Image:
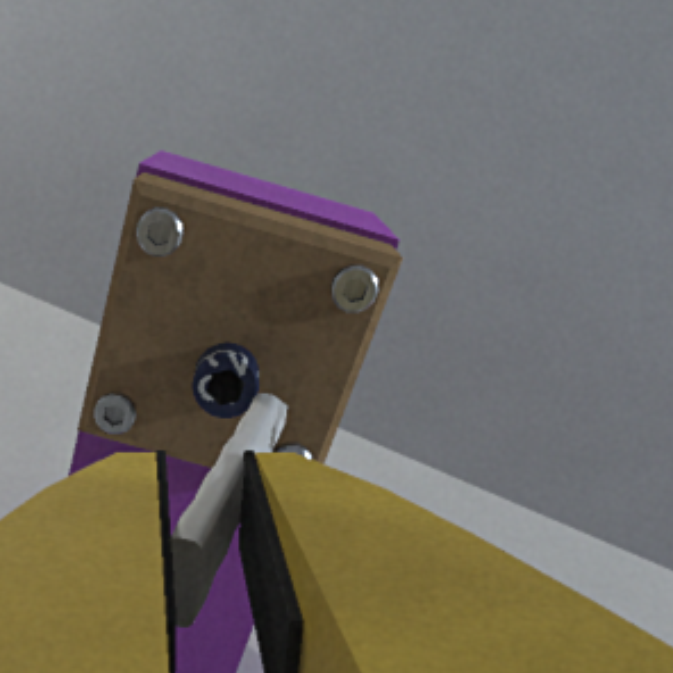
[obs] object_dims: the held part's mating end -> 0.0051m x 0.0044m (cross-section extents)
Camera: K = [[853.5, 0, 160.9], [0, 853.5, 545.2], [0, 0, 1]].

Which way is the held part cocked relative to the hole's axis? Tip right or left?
right

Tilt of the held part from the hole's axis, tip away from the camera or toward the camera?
away

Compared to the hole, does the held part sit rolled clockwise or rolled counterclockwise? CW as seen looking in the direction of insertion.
counterclockwise

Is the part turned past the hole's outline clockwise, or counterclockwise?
counterclockwise

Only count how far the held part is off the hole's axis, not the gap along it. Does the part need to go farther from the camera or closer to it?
Closer to the camera, by 2.6 mm.

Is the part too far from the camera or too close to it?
Too far from the camera, by 2.6 mm.

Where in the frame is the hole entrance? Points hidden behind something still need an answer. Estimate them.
[225, 387]

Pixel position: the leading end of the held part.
[272, 409]

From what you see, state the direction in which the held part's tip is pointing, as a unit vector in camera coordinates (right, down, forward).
[0.26, -0.42, 0.87]

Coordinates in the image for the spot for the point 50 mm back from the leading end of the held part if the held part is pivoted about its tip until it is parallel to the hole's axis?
[281, 583]

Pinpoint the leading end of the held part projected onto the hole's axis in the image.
[225, 391]

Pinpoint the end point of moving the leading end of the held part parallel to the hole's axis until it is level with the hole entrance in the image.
[272, 405]
